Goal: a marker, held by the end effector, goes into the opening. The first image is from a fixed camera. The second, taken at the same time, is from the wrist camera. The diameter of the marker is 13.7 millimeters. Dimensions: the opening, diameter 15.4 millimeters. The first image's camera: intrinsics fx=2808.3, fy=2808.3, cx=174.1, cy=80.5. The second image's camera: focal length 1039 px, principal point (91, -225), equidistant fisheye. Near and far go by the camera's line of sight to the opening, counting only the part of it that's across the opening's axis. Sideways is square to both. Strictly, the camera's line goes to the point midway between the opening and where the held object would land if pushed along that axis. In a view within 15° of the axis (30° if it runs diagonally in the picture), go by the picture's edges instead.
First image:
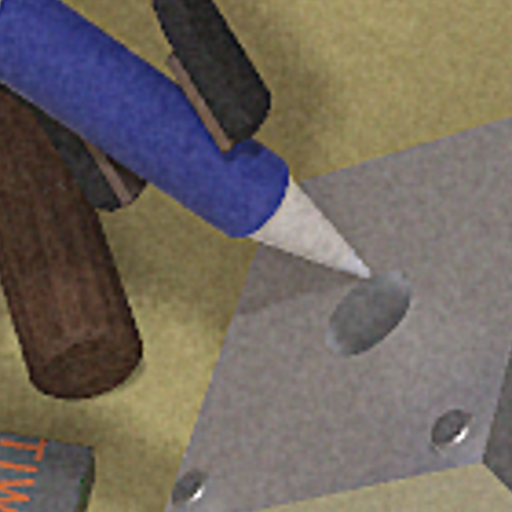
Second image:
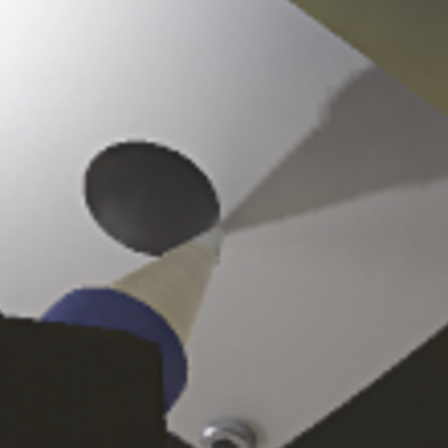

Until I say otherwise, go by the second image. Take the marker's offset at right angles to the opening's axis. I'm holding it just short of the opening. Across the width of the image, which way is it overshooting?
To the right.
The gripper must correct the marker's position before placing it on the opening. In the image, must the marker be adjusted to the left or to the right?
To the left
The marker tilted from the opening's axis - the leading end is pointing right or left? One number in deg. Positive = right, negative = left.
+9
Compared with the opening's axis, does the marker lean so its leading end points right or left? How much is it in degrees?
Right, 9°
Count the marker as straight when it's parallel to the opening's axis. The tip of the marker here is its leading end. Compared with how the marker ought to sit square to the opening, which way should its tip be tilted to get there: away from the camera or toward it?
Toward it
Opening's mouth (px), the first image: (368, 313)
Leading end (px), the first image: (367, 274)
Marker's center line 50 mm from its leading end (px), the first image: (128, 108)
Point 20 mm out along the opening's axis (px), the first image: (286, 228)
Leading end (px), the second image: (220, 231)
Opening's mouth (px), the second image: (150, 201)
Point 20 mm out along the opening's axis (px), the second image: (78, 319)
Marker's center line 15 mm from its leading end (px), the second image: (160, 301)
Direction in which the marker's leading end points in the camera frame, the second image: [0.47, -0.07, 0.88]
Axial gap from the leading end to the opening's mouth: 0.3 mm
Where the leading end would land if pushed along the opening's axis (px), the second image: (220, 230)
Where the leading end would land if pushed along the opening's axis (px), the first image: (368, 276)
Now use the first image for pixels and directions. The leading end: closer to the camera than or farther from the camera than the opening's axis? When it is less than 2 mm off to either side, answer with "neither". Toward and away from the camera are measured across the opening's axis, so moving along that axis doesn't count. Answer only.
Farther
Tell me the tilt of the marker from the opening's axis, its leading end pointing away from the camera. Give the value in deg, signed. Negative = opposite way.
+4
